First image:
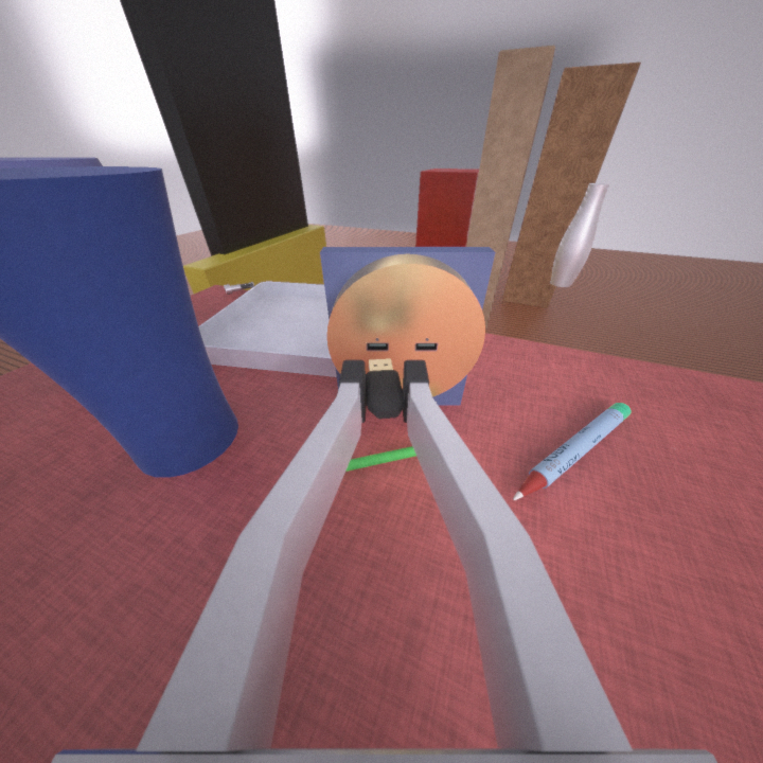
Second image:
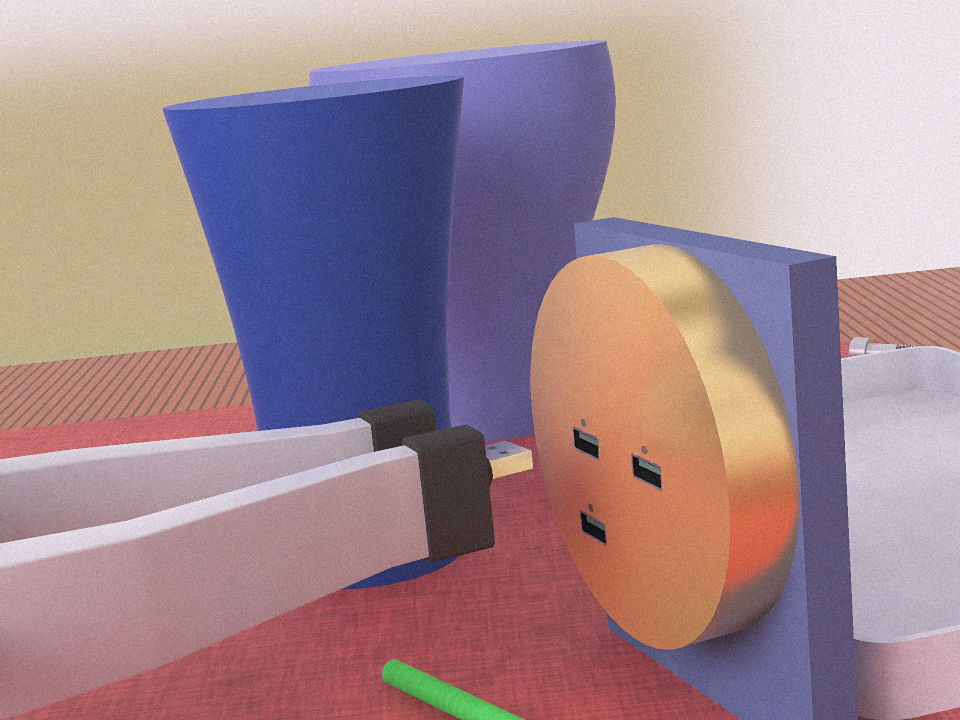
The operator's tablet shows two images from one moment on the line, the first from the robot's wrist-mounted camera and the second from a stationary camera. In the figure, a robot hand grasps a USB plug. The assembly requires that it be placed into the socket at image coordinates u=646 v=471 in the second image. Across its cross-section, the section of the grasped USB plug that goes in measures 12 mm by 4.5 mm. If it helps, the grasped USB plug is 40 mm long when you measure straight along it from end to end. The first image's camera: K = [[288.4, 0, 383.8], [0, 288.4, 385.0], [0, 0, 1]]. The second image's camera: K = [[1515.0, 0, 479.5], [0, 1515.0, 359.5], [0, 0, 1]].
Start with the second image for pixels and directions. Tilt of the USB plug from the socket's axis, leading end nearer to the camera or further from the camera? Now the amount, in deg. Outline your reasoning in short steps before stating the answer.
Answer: If it were straight, the USB plug would be seen about 67° from end-on
It's seen about 62° from end-on
Its tail end leans 67 - 62 = 5° nearer to the camera, so its leading end points further from the camera
So: Further, 5°
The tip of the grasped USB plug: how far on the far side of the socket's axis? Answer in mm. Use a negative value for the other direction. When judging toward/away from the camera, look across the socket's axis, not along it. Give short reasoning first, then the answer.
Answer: The second image: leading end at (519, 454), socket at (646, 471)
The first image: leading end at (379, 362), socket at (426, 346)
Let g be the gap along the axis, d the offset away from the second image's camera, and s the offset downward in the second image
s ≈ -10.5 mm
In the second image it looks 27.9 mm out along the axis: 0.89 g + 0.46 d + 0.01 s = 27.9
In the first image it looks -26.0 mm across the axis (right is positive): -1.0 d + 0.07 s = -26.0
Solving: g = 18.4 mm, d = 25.3 mm
So: +25.3
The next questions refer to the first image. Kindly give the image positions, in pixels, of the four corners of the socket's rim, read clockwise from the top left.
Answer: (416, 343), (437, 343), (436, 350), (415, 350)
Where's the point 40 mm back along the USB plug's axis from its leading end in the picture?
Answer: (387, 414)
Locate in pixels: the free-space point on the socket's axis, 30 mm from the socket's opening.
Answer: (432, 377)
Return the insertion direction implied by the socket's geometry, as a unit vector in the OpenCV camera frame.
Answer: [0.00, -0.63, 0.77]
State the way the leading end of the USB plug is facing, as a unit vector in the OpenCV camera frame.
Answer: [-0.10, -0.63, 0.77]
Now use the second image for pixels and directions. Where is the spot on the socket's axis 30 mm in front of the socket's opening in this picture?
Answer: (526, 500)
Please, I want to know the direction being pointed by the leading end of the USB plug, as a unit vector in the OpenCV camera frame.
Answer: [0.87, -0.19, 0.46]
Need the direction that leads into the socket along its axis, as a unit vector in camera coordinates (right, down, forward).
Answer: [0.91, -0.18, 0.38]
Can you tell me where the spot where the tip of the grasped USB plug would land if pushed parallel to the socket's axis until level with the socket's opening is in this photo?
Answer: (588, 438)
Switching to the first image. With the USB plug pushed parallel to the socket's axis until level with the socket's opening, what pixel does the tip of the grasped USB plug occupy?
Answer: (380, 344)
